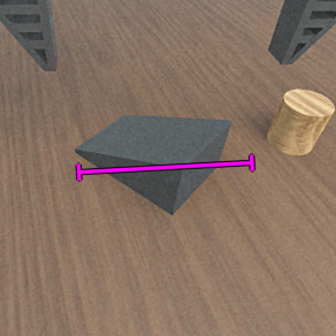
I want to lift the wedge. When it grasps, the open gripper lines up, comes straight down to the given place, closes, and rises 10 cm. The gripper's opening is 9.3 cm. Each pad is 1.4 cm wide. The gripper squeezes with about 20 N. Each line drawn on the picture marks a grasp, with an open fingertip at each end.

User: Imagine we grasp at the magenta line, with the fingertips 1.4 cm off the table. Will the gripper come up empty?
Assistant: Yes
